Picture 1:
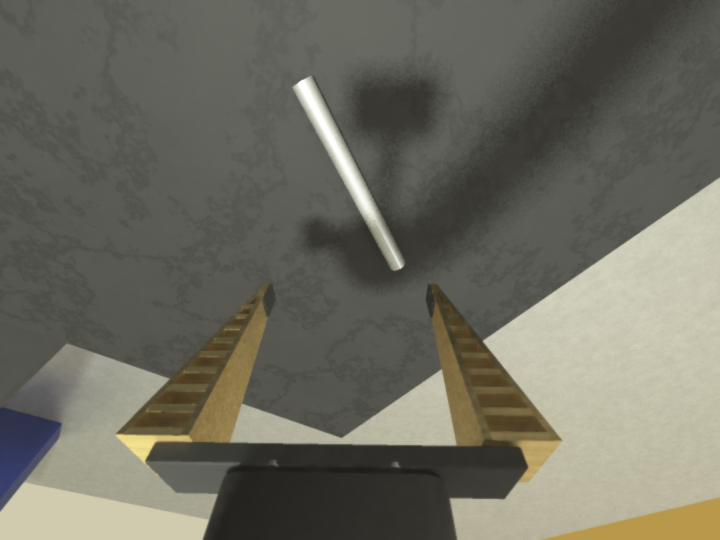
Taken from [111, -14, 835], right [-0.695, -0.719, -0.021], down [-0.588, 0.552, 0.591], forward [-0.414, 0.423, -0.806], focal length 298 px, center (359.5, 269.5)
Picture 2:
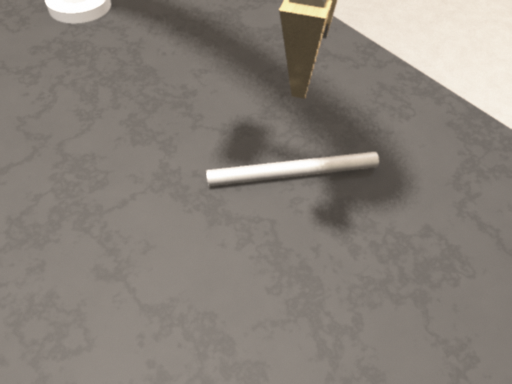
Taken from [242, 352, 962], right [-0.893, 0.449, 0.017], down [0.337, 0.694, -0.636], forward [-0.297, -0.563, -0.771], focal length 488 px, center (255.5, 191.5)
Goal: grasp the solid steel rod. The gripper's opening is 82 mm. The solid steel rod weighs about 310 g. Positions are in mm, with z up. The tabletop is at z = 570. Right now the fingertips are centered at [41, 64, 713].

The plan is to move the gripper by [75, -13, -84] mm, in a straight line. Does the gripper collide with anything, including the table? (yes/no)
no

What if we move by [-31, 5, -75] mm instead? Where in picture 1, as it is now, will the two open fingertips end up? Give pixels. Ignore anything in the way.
[326, 255] and [430, 254]

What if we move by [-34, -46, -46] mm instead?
[377, 237] and [505, 236]

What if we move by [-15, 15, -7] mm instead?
[282, 309] and [419, 310]

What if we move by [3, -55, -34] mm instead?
[345, 196] and [495, 194]

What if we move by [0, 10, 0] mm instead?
[263, 300] and [411, 300]

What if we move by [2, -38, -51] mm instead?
[328, 204] and [460, 203]

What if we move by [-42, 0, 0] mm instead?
[331, 330] and [469, 331]

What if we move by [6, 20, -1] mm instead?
[245, 302] and [390, 302]
